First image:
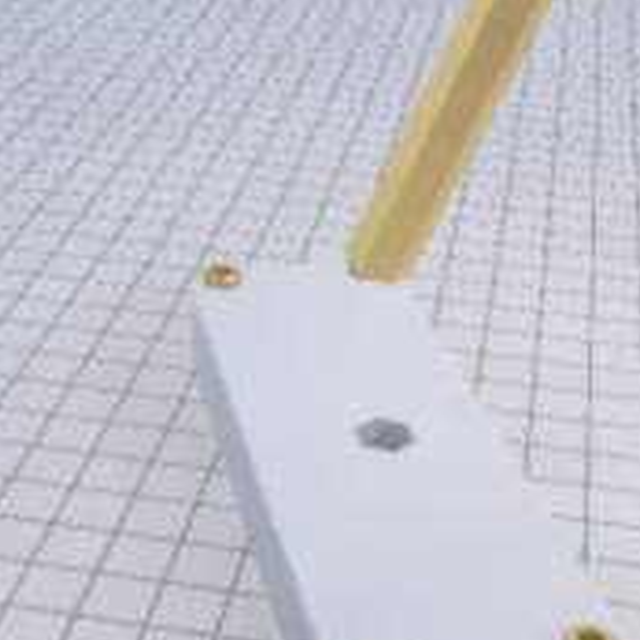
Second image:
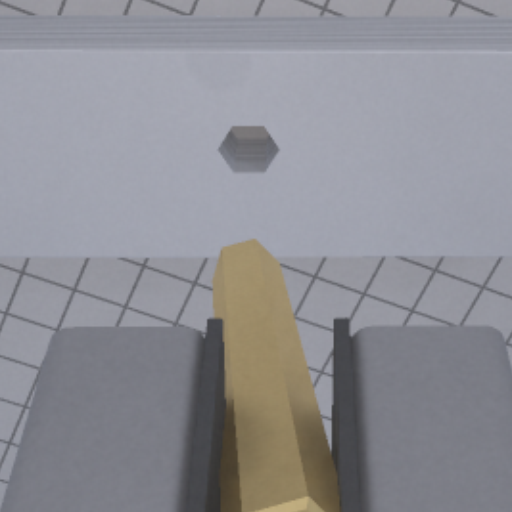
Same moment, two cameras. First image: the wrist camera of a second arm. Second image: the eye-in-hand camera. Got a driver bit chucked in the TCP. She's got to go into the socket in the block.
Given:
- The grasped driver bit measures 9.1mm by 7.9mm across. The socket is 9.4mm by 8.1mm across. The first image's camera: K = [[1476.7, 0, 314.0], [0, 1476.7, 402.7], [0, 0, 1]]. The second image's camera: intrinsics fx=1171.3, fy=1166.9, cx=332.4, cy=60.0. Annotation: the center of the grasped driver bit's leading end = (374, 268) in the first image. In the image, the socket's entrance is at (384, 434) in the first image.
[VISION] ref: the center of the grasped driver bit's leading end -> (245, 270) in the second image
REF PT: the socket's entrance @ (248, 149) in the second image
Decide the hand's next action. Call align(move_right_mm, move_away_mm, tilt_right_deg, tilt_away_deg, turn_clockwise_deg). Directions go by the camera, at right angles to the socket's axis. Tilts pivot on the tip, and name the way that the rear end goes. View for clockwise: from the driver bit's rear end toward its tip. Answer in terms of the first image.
align(3.2, 1.7, -21, -1, 13)
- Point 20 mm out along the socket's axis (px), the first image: (395, 308)
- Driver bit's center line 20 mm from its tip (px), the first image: (442, 135)
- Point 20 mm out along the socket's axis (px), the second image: (242, 221)
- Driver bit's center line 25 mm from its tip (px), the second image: (254, 327)
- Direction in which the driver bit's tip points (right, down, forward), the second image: [-0.11, -0.08, 0.99]
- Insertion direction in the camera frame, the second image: [-0.02, -0.42, 0.91]
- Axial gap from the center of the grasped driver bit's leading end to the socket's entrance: 26.3 mm
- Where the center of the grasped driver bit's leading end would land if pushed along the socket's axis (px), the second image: (253, 170)
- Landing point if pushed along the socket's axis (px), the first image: (361, 439)
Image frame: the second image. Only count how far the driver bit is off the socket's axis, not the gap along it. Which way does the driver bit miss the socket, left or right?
right
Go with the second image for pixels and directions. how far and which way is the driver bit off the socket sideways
0.9 mm right
